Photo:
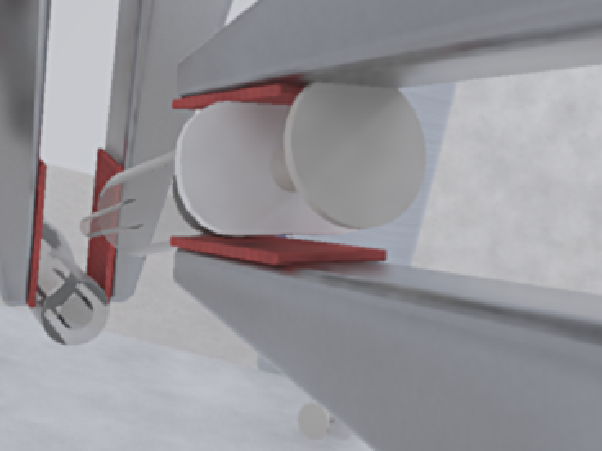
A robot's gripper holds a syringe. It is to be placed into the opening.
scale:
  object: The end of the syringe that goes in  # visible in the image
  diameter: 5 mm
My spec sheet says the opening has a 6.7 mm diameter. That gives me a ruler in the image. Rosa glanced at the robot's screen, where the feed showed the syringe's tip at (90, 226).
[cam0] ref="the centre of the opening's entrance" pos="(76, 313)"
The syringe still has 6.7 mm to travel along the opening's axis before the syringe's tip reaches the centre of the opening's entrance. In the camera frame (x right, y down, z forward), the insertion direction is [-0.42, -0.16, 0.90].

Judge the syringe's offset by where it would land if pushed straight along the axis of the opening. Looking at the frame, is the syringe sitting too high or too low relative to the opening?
Too high
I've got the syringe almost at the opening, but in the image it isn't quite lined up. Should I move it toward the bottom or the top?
bottom
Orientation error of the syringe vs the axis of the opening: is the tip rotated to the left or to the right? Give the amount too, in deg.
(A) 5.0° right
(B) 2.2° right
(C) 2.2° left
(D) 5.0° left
D
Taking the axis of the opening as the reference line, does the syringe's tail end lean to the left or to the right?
right
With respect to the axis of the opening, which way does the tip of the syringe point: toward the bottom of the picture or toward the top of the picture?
down
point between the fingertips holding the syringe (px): (220, 173)
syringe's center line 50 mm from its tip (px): (206, 192)
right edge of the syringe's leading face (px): (100, 225)
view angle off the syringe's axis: 19.3°
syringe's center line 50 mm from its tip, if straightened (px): (183, 301)
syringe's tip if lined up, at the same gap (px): (85, 323)
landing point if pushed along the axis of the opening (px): (81, 219)
